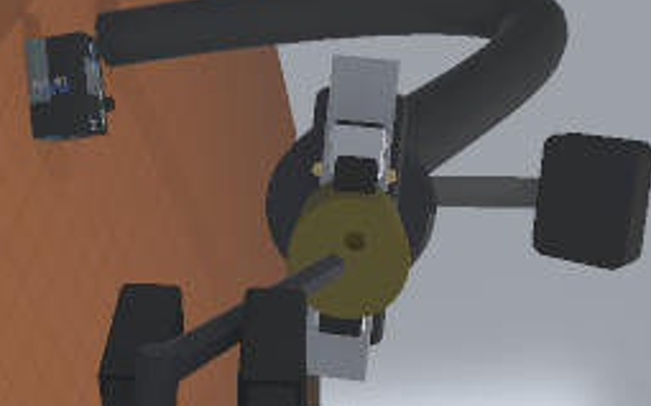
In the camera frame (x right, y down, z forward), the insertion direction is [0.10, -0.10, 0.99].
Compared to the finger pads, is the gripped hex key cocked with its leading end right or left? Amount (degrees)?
Right, 19°
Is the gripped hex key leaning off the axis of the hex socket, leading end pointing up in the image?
No
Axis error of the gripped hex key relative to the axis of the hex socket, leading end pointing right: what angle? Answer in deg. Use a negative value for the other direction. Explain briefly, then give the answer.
Leading end at (333, 265)
50 mm back along its center line: (242, 320)
If it were straight, that would be at (325, 335)
The difference has a component of 83.9 px left
At about 6.49 px/mm, that's 83.9 / 6.49 = 12.9 mm
Its tail end leans asin(12.9 / 50) = 15° that way, so its leading end points right
=> 15
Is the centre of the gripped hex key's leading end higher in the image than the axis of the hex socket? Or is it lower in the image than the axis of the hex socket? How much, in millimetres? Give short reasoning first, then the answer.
Leading end at (333, 265), hex socket at (354, 241)
Gap along the axis ≈ 62.6 mm
Pushed straight in, it lands at (339, 218)
Its miss has a component of 23.3 px up in the image
Scale that way ≈ 3.52 px/mm
Offset = 23.3 / 3.52 = 6.6 mm
=> Higher, 6.6 mm
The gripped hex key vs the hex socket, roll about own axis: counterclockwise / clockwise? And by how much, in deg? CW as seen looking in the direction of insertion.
Can't tell exactly from this view: somewhere between 12° clockwise and 19° counterclockwise. I'd look again from closer, or from another side.
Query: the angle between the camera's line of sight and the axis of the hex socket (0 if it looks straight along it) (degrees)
11°
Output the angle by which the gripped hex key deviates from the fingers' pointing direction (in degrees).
34°
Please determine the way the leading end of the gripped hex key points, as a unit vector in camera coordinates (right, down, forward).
[0.36, -0.07, 0.93]
